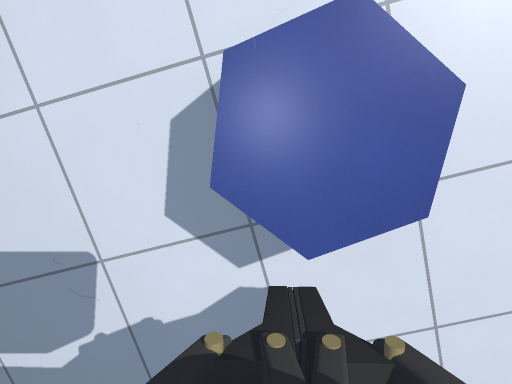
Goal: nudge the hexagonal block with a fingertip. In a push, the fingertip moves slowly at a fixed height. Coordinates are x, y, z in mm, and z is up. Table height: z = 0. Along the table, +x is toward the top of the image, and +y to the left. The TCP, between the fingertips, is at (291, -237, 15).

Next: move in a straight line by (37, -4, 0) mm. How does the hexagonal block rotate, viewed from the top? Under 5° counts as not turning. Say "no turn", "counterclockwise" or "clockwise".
no turn
